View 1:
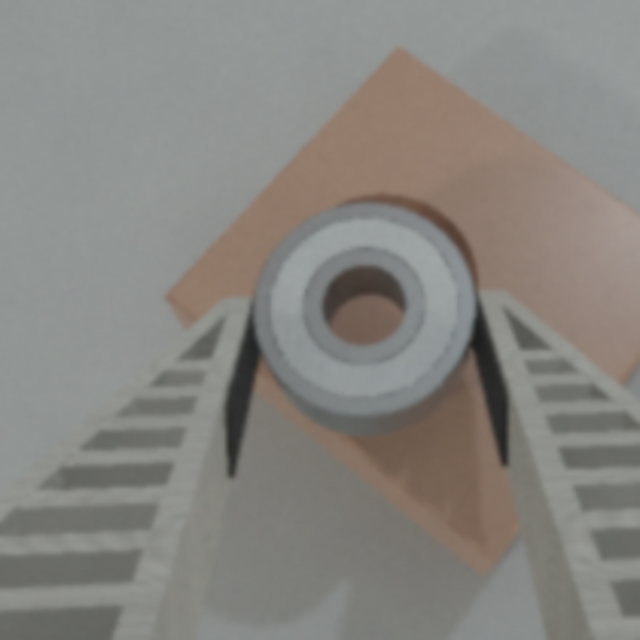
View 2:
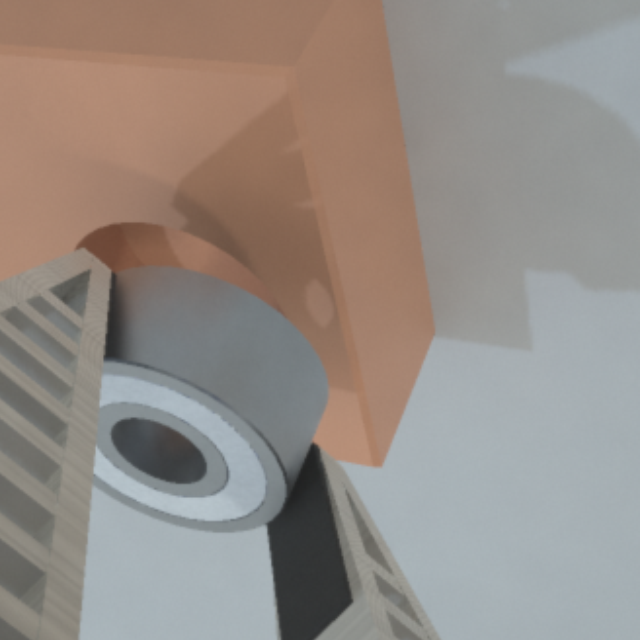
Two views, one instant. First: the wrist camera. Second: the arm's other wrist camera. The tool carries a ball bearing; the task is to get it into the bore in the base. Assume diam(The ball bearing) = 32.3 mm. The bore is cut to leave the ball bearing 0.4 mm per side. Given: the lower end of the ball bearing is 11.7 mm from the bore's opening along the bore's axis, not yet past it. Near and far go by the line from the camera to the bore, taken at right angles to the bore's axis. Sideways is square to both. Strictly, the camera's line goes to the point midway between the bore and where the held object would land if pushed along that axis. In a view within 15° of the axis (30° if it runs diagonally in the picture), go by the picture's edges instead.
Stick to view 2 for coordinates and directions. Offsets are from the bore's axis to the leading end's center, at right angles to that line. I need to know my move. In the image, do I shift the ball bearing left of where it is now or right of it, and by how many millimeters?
Left of it, 6 mm
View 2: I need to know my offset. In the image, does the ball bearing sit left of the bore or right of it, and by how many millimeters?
Right of it, 6 mm
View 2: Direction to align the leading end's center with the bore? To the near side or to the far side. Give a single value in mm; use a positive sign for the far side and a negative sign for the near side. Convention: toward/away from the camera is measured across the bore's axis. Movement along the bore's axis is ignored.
11
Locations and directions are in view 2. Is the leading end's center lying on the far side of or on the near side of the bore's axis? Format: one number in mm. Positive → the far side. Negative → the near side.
-11
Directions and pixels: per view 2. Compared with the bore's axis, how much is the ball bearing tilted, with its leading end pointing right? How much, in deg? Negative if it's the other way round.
-1
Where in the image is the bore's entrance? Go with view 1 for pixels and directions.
(383, 282)
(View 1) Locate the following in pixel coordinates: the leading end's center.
(369, 332)
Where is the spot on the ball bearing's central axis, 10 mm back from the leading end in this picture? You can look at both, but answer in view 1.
(365, 314)
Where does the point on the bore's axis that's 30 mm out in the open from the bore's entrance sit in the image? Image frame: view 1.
(381, 216)
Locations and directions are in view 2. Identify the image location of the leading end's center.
(205, 357)
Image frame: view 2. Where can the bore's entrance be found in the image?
(179, 312)
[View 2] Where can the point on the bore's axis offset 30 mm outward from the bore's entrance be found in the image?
(77, 488)
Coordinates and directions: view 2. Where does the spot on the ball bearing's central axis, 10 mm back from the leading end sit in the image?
(174, 420)
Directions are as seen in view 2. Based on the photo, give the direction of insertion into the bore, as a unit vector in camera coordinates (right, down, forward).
[0.35, -0.66, 0.66]
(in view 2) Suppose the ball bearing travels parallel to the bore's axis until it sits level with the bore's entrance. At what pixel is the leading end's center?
(241, 291)
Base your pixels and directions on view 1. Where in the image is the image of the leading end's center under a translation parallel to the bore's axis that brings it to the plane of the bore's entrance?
(370, 351)
